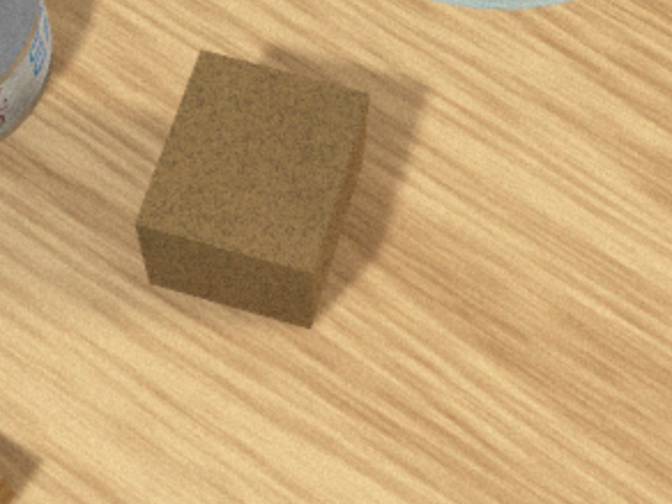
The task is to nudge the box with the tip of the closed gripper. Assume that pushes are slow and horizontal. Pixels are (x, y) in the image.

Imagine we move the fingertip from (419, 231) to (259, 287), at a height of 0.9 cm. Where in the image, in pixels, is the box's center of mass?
(256, 191)

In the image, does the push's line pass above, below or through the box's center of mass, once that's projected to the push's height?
Below it

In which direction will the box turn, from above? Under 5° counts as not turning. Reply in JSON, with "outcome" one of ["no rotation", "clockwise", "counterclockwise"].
{"outcome": "clockwise"}
